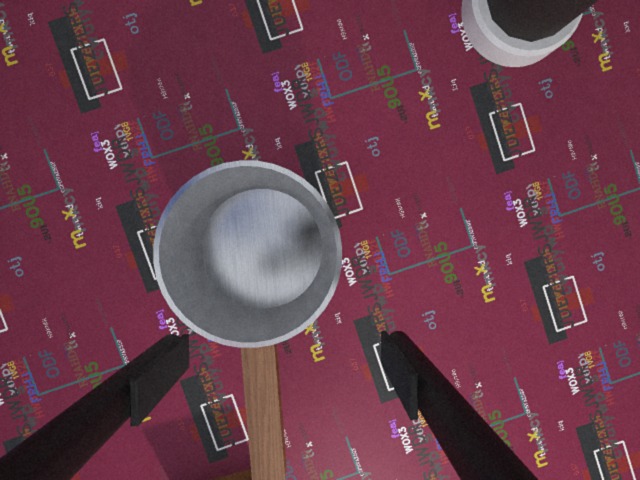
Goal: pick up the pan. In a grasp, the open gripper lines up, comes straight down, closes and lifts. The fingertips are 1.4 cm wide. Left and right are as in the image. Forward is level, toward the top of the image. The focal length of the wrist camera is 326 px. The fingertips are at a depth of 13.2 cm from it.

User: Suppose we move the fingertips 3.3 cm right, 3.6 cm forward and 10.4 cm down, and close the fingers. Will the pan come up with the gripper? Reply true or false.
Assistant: true
